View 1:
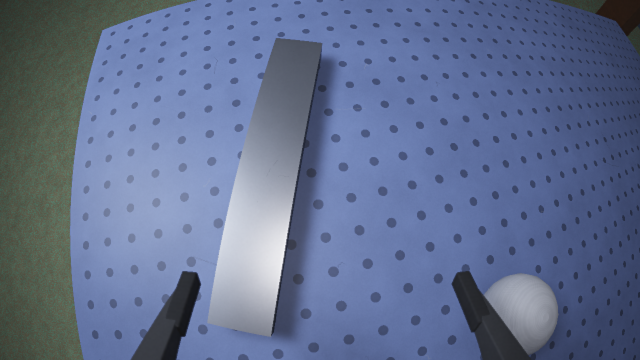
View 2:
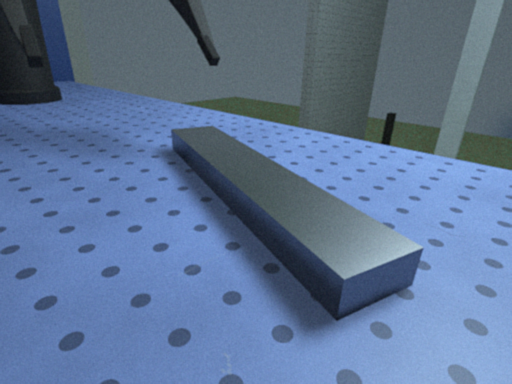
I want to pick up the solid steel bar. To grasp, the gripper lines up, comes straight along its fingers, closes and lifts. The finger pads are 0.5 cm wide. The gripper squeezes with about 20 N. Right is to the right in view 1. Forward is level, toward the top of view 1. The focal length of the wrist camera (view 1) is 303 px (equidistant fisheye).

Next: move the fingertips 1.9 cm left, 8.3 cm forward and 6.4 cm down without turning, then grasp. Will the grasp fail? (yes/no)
no

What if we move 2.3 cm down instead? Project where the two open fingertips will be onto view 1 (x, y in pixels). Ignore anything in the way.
(215, 279) and (432, 279)

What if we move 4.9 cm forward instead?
(210, 163) and (442, 168)

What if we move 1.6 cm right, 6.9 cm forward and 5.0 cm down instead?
(262, 165) and (428, 169)

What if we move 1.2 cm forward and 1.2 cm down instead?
(209, 252) and (440, 254)
